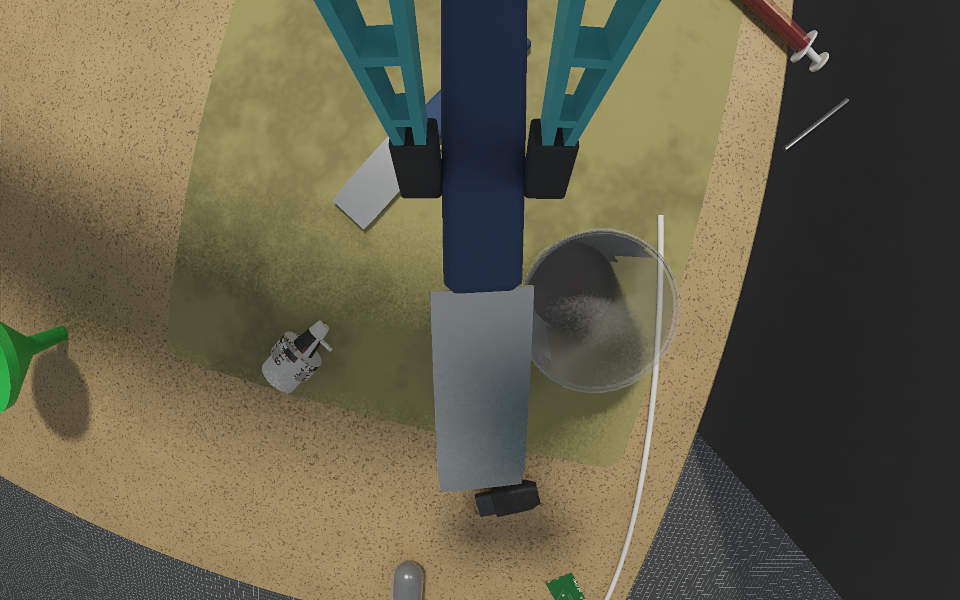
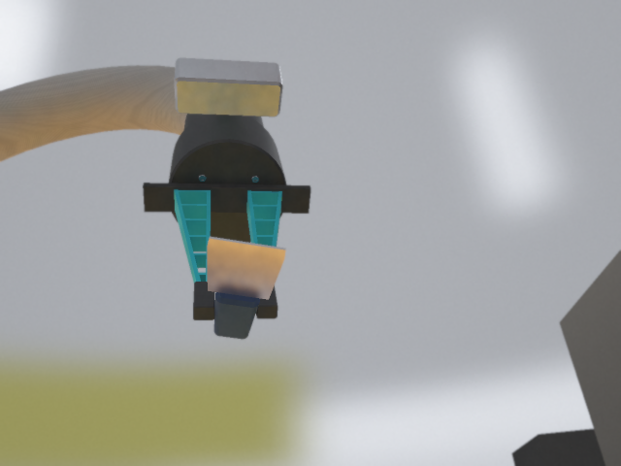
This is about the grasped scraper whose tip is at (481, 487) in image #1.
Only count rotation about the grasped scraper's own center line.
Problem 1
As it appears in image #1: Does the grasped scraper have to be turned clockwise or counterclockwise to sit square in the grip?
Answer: clockwise
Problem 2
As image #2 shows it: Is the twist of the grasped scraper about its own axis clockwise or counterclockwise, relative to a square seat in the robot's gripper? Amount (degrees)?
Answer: 9° clockwise
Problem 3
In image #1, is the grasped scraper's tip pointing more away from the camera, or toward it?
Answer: away
